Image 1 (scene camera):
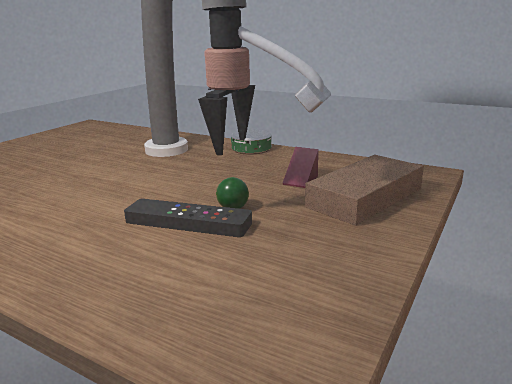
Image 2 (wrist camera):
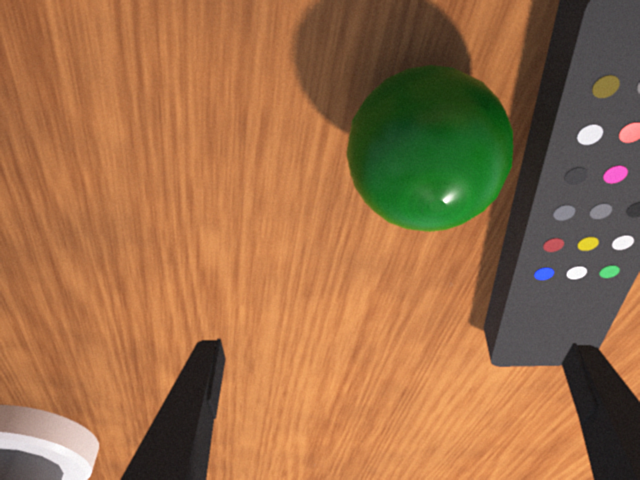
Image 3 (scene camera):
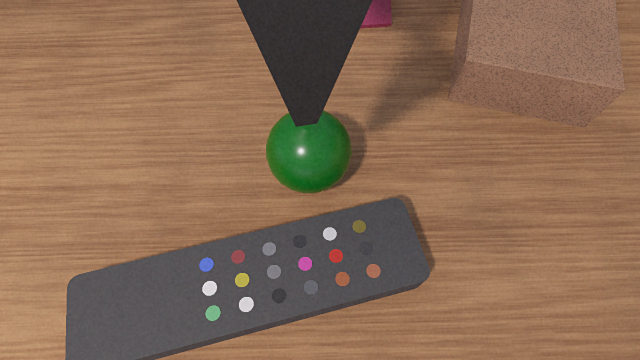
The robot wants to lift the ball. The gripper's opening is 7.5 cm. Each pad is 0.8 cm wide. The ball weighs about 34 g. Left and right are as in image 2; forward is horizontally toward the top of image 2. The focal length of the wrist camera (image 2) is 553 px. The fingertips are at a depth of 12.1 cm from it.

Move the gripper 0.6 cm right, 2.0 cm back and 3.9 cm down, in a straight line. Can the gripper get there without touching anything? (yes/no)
yes
